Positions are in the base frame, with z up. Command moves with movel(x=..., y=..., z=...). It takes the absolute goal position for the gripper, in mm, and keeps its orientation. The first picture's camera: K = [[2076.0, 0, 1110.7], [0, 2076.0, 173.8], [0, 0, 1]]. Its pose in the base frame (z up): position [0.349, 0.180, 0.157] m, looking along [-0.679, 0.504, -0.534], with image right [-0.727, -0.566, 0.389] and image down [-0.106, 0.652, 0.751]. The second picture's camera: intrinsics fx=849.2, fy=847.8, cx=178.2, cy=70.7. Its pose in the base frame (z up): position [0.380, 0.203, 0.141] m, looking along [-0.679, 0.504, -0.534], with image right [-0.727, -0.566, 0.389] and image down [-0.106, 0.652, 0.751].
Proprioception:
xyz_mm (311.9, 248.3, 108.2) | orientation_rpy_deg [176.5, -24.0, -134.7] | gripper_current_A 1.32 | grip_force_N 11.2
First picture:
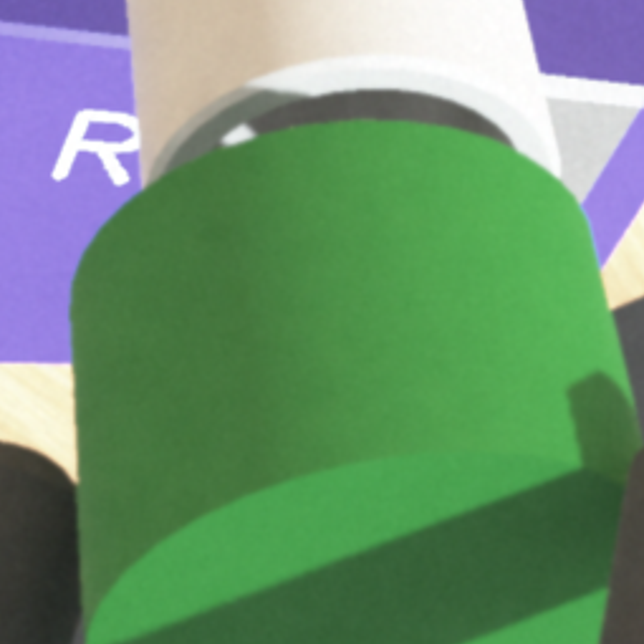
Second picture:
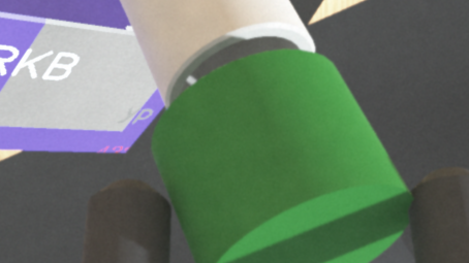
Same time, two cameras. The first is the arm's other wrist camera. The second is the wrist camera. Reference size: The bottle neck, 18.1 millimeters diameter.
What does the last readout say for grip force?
11.2 N
